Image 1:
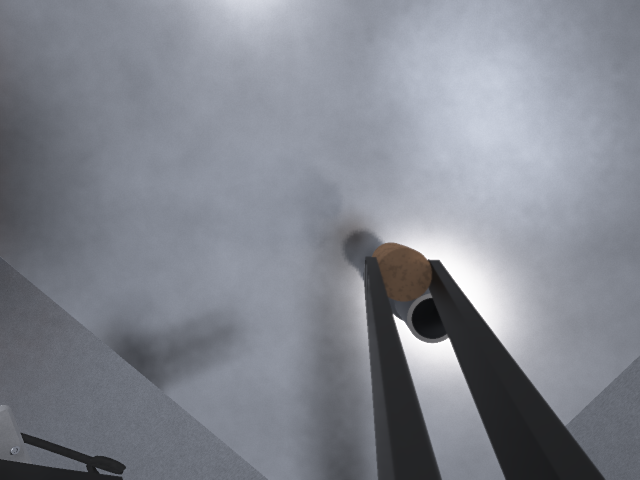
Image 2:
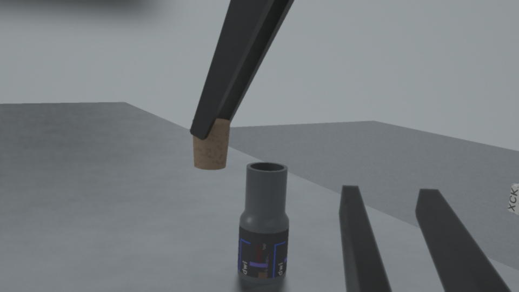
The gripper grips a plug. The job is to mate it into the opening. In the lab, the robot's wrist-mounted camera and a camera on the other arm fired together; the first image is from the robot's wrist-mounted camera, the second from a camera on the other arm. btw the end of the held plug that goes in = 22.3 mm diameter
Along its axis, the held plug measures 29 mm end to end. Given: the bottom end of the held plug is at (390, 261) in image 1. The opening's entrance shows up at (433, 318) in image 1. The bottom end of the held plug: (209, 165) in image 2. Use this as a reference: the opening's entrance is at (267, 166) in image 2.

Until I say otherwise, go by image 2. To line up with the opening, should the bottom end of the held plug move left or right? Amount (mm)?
37 mm right

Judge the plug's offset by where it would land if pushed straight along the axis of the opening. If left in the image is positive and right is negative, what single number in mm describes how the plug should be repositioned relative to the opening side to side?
-37 mm

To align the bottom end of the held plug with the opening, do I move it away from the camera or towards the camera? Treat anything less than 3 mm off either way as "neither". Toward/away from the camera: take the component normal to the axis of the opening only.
Away

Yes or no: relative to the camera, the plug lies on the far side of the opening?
No

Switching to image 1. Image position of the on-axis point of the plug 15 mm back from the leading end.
(397, 267)

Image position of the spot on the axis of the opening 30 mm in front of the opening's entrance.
(456, 343)

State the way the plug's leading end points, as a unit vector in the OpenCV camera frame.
[0.03, -0.10, 0.99]

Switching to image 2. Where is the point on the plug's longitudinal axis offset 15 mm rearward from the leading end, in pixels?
(210, 142)

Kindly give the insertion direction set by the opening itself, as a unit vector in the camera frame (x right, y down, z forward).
[-0.05, 0.98, 0.20]

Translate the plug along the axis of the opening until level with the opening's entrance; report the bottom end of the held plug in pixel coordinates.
(209, 168)

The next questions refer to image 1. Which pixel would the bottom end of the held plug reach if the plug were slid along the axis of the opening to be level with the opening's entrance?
(389, 260)
